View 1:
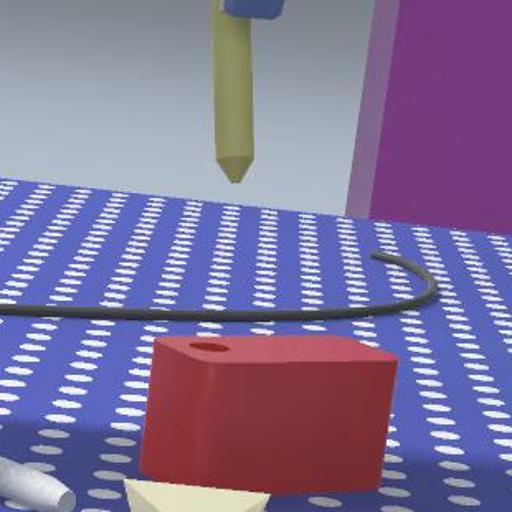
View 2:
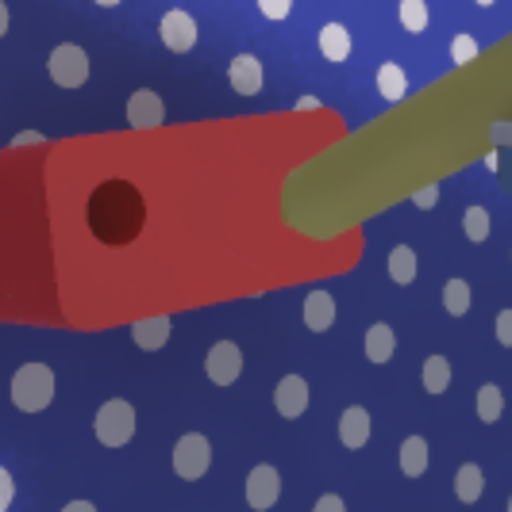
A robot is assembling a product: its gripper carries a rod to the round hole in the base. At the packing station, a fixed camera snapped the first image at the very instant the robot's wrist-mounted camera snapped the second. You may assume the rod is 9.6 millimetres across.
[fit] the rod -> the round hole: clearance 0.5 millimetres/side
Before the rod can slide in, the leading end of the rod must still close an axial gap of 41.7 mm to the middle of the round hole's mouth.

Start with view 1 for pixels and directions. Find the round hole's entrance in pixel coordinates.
(209, 347)
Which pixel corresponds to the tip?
(235, 183)
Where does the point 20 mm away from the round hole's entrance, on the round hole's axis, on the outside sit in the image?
(219, 268)
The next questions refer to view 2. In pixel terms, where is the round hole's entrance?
(116, 212)
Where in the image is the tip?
(287, 217)
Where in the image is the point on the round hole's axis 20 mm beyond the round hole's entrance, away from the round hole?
(188, 208)
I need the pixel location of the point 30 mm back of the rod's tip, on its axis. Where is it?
(443, 127)
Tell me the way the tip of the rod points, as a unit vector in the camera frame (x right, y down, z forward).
[-0.53, 0.44, 0.72]
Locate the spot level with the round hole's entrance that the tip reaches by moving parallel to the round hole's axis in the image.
(120, 224)
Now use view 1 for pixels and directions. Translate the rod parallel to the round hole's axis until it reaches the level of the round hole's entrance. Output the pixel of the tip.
(215, 348)
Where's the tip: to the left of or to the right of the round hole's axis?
Right
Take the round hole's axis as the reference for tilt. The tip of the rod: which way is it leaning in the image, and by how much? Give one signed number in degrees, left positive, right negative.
-9°
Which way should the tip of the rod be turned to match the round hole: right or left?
Left
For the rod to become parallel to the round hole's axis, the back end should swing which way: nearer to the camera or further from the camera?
Nearer
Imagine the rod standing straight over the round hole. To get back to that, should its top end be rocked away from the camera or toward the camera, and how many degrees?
Toward the camera, 15 degrees.
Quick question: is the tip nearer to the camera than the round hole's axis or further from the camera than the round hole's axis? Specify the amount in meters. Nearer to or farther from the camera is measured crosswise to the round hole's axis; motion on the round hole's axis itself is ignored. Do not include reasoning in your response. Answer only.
Nearer, 0.0014 m
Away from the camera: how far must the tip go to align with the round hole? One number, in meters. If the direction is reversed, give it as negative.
0.0014
